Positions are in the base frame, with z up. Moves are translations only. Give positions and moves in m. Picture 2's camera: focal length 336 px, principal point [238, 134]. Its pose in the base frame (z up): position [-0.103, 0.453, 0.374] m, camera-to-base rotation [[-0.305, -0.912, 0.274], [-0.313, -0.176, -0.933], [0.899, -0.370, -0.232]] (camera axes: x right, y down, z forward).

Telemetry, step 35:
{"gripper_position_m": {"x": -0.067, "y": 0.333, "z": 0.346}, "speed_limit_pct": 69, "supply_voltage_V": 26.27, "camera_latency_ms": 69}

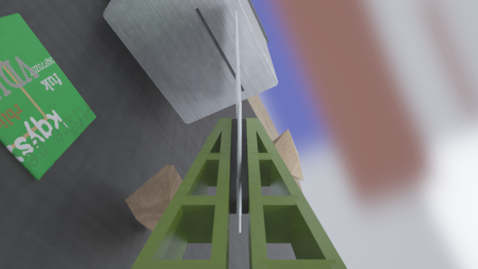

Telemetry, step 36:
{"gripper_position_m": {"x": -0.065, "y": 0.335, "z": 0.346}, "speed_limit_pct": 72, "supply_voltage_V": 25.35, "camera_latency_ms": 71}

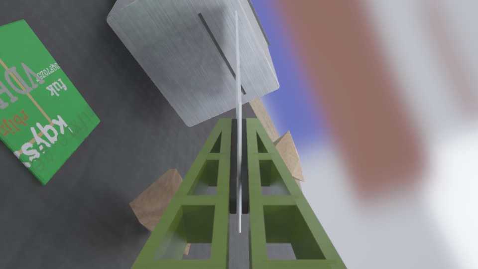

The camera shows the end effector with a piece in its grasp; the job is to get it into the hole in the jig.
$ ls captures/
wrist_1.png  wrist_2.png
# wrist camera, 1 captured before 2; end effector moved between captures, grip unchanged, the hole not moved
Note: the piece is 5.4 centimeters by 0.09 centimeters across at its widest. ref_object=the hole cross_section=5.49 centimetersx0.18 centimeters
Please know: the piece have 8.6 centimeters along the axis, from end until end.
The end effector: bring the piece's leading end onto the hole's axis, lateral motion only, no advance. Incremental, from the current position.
{"x": 0.000, "y": 0.000, "z": -0.007}
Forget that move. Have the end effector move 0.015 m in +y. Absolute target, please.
{"x": -0.065, "y": 0.350, "z": 0.346}
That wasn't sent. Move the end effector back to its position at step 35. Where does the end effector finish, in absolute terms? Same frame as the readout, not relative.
{"x": -0.067, "y": 0.333, "z": 0.346}
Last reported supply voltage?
25.35 V
